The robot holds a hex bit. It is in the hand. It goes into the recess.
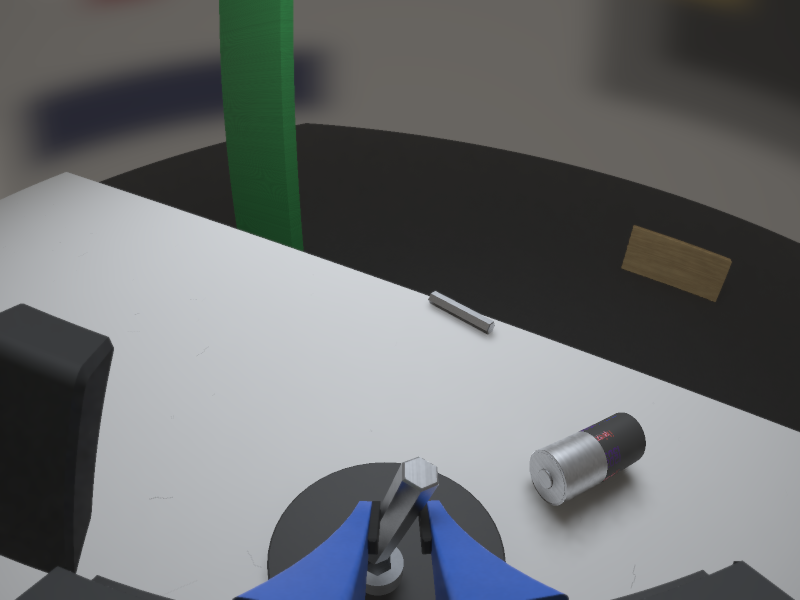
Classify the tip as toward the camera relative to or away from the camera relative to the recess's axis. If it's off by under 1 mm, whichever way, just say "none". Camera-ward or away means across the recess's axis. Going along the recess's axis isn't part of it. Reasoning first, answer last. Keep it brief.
Tip at (374, 551), recess at (377, 562)
Gap along the axis ≈ 11.0 mm
Pushed straight in, it lands at (374, 563)
Its miss has a component of 0.8 px toward the camera
Scale that way ≈ 2.67 px/mm
Offset = 0.8 / 2.67 = 0.3 mm
Answer: none
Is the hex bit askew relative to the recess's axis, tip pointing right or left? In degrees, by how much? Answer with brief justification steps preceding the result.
Tip at (374, 551)
30 mm back along its center line: (398, 511)
If it were straight, that would be at (372, 508)
The difference has a component of 25.9 px right
At about 4.01 px/mm, that's 25.9 / 4.01 = 6.5 mm
Its upper end leans asin(6.5 / 30) = 13° that way, so its tip points left
Answer: 13° left
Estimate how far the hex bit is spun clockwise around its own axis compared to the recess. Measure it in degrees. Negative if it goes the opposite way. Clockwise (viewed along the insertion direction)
2
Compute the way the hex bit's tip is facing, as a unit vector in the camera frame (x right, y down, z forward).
[-0.25, 0.81, 0.53]
